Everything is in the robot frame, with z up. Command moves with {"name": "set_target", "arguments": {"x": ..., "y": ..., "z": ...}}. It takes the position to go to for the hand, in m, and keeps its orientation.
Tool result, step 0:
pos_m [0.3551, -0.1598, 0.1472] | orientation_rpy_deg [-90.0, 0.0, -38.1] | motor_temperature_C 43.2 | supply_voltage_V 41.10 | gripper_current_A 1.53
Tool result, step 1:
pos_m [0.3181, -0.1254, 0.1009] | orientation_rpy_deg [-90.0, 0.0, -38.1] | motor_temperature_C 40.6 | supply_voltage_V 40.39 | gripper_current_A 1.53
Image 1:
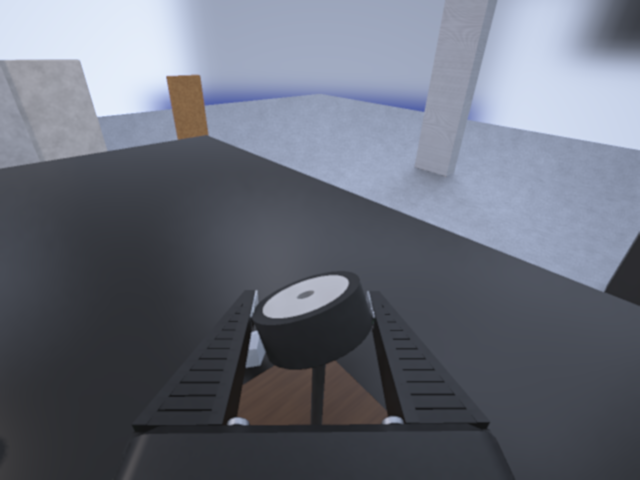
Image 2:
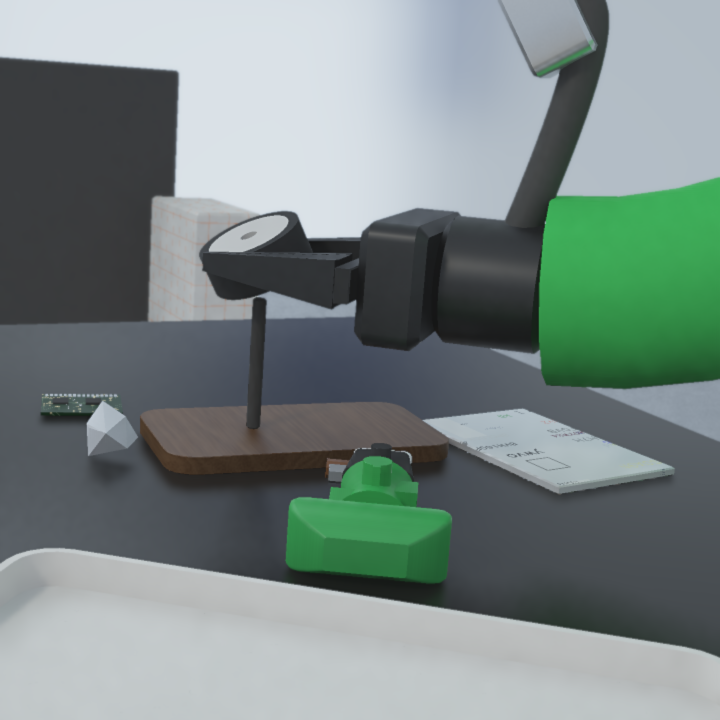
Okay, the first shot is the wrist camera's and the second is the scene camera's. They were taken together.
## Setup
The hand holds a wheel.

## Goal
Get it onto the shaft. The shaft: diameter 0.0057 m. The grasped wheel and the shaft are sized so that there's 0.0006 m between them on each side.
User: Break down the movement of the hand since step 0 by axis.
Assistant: [-0.0370, 0.0344, -0.0463]

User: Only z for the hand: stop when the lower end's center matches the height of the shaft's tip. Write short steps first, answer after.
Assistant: Now at [0.3181, -0.1254, 0.1009]
Move by [0.0000, 0.0000, -0.0097]
x: 0.3181 + 0.0000 = 0.3181
y: -0.1254 + 0.0000 = -0.1254
z: 0.1009 - 0.0097 = 0.0912
So: {"name": "set_target", "arguments": {"x": 0.3181, "y": -0.1254, "z": 0.0912}}
